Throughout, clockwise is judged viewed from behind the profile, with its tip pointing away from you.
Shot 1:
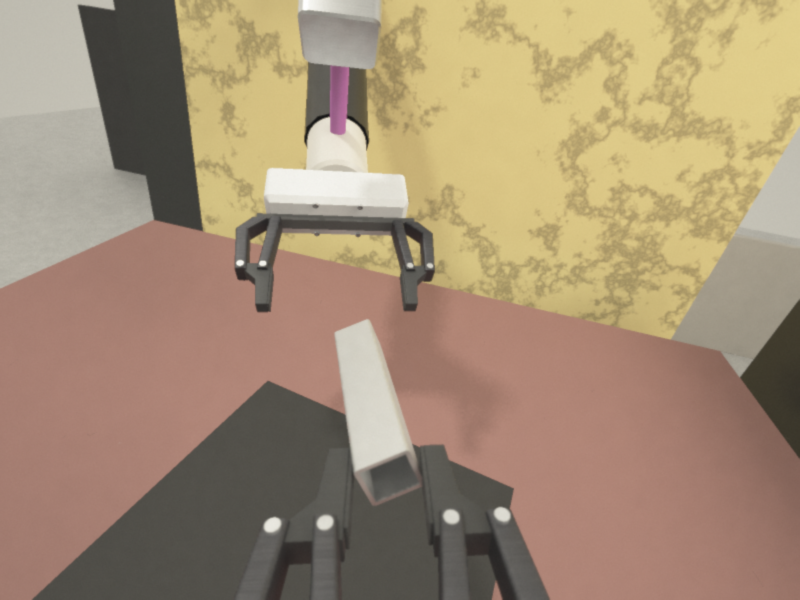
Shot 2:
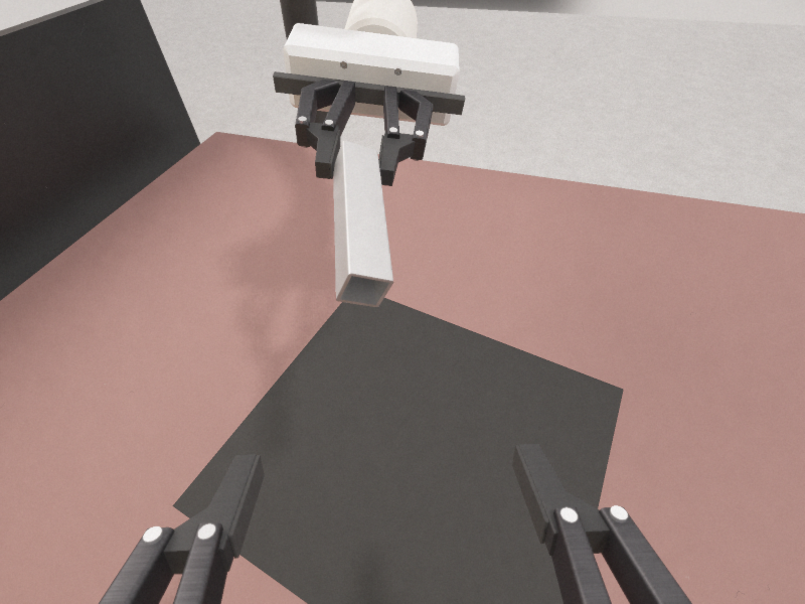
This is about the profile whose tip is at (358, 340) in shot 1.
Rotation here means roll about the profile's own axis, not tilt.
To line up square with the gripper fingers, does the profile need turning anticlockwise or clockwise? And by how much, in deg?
18° clockwise
